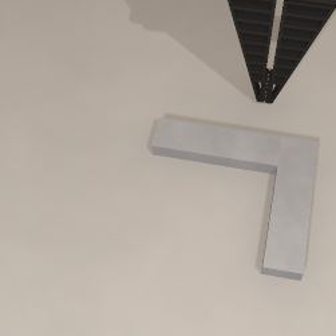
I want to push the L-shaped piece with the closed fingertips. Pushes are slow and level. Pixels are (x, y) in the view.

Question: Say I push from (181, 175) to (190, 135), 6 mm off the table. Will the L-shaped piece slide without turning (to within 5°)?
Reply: No
